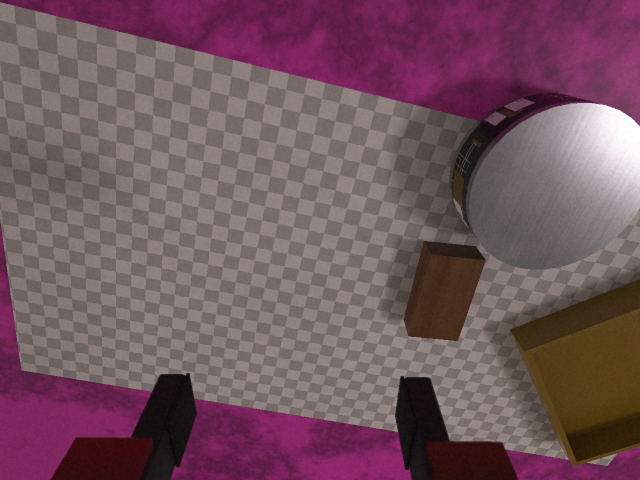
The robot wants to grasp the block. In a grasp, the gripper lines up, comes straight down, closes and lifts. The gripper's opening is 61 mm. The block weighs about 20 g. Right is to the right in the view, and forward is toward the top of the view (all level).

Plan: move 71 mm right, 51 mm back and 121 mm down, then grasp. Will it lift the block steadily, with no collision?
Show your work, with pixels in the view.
Open fingertips: [374, 297] and [473, 298]
Their height above the table: 12 mm
Way in: clear.
The fingers overlap it by 5 mm from their tips.
Width at the pads: 31 mm
Once gripped, the pads press on it head-on.
Weight: about 20 g
Center of mass: [441, 292], 2 mm horizontally from the middle of where it's gripped
The pads can hold that.
Answer: Yes
